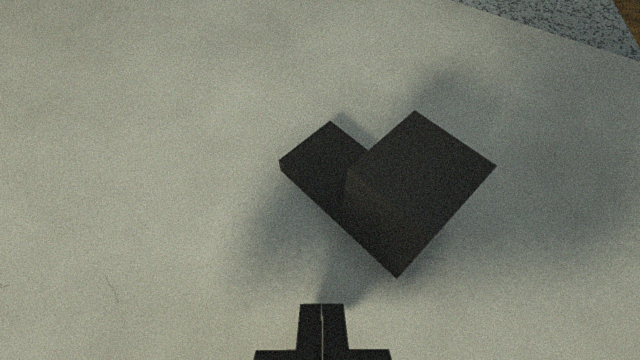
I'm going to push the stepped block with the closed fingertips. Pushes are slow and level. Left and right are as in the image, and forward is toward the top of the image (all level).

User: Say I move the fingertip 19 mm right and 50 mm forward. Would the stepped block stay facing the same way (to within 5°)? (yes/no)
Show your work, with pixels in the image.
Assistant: The push goes from [321, 316] to [363, 195].
In the image, it goes mostly up.
The center of mass is at [388, 194]. Projected to the push's height, it's at [384, 206].
The push's line passes left of the center of mass.
Pushing up, left of the center of mass, turns it clockwise.
Answer: no
